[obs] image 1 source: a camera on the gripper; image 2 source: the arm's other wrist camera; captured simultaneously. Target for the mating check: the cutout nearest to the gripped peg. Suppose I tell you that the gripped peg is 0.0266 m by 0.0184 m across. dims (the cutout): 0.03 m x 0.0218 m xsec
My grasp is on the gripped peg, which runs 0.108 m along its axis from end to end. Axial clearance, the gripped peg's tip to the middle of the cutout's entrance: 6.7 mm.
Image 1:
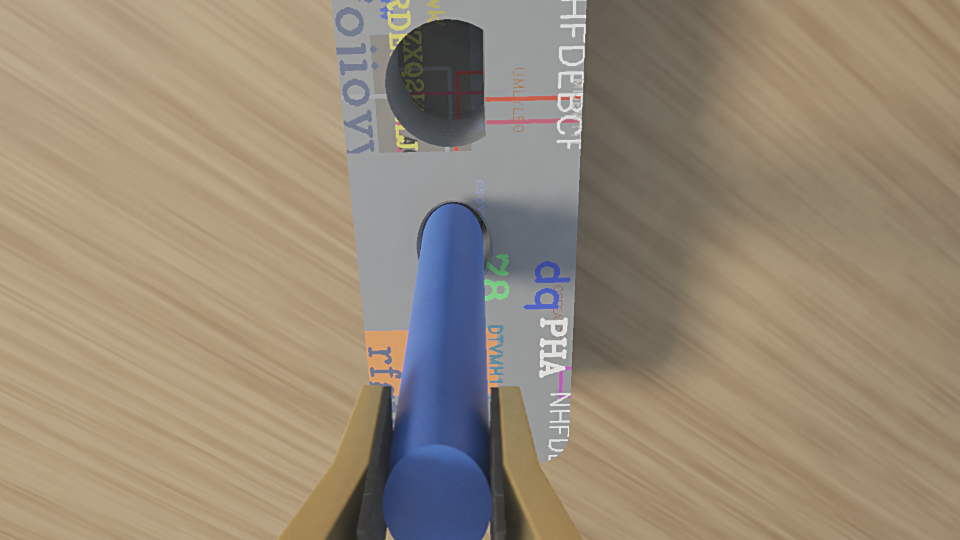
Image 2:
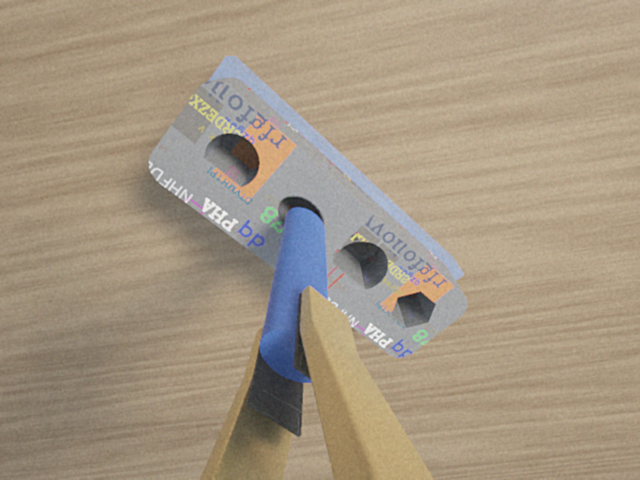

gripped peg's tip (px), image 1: (452, 244)
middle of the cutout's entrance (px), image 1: (454, 248)
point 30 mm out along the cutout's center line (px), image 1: (452, 293)
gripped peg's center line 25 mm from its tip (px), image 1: (450, 282)
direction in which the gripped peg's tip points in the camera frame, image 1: [0.00, -0.43, 0.90]
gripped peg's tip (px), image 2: (305, 225)
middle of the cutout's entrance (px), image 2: (300, 217)
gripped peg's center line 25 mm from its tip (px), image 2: (304, 244)
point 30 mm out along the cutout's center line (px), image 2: (297, 239)
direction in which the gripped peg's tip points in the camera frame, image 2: [0.00, -0.43, 0.90]
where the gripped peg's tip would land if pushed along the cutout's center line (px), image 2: (305, 221)
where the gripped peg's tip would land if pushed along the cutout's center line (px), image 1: (453, 236)
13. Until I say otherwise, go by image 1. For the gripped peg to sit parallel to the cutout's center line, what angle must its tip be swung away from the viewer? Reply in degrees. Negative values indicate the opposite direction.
0
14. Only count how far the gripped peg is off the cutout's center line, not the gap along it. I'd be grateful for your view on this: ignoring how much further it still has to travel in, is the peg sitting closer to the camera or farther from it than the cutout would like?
closer
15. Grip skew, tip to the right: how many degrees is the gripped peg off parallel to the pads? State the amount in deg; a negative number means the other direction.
0
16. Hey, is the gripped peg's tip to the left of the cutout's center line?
yes
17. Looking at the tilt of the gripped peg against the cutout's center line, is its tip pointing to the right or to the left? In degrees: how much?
0°
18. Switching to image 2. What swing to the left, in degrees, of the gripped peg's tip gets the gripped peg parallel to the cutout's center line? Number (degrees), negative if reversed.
0
